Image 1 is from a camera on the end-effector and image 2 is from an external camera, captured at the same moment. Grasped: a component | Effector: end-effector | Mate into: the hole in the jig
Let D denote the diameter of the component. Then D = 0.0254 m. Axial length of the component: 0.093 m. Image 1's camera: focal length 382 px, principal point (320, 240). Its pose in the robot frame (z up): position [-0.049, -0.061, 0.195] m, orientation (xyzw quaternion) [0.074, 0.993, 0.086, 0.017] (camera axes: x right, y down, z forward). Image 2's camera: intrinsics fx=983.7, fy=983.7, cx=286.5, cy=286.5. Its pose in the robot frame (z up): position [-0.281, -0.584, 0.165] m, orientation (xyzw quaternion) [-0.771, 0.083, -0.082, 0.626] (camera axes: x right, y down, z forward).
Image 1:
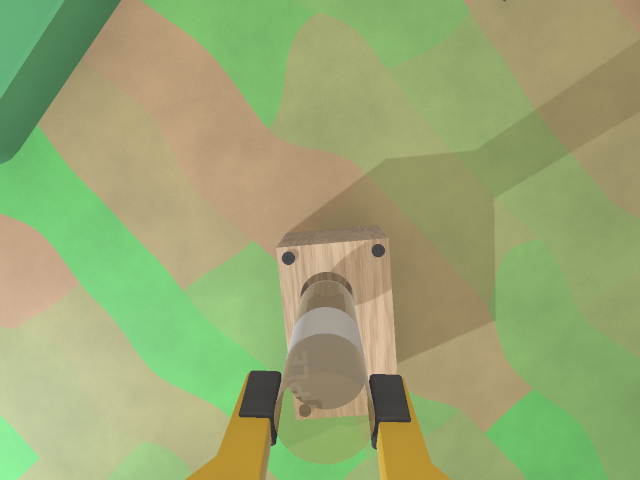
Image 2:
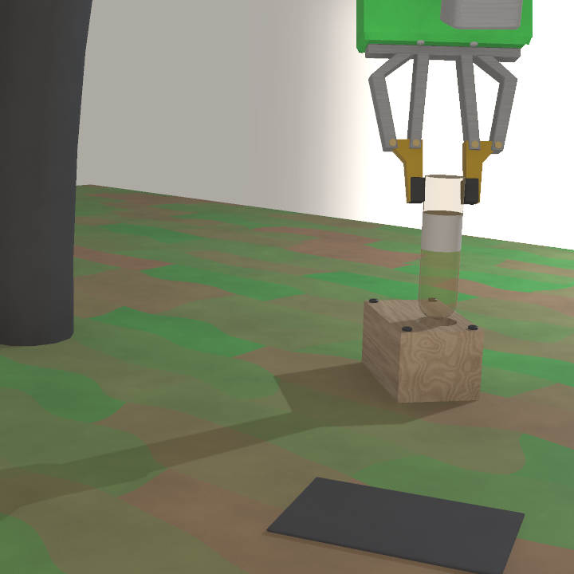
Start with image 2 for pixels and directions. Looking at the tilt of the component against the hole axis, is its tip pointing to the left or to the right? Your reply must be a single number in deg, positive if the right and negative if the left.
0
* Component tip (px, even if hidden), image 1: (326, 299)
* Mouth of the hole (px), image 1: (327, 297)
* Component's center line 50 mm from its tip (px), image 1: (326, 344)
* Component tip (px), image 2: (436, 318)
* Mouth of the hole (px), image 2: (436, 321)
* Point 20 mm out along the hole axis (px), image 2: (438, 291)
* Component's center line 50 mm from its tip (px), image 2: (441, 243)
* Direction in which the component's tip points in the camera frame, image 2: [-0.03, 0.98, 0.20]
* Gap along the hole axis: 1.6 mm
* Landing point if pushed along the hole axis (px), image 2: (436, 321)
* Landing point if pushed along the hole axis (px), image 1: (326, 298)
